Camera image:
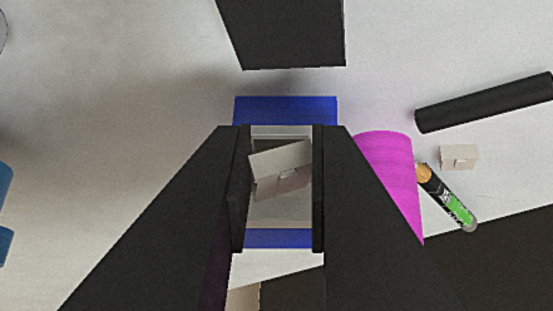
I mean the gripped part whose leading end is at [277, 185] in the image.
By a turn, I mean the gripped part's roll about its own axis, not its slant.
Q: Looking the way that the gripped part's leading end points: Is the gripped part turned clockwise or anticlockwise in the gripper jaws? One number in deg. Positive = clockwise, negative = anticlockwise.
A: -20.2
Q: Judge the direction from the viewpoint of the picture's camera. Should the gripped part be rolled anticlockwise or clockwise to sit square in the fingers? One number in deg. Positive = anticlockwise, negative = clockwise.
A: -20.2
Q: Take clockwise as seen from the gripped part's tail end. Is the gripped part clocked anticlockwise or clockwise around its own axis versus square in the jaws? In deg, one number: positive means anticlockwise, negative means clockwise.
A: +20.2
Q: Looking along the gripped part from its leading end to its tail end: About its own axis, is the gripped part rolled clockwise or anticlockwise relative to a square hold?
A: Clockwise
